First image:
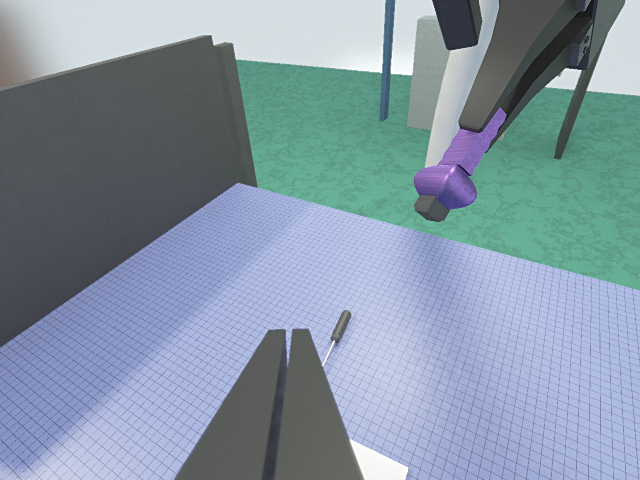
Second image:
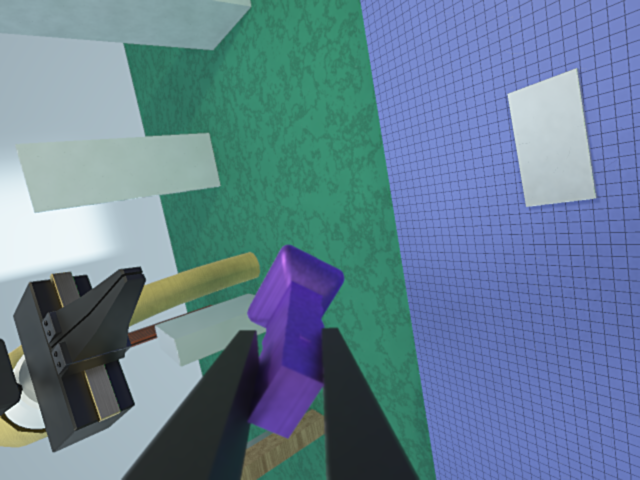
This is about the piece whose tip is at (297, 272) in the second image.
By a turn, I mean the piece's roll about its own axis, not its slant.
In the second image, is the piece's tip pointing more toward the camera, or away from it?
away

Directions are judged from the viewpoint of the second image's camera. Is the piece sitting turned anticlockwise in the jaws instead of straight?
no

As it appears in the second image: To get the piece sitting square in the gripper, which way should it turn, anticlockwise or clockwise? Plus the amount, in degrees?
anticlockwise, 30 deg
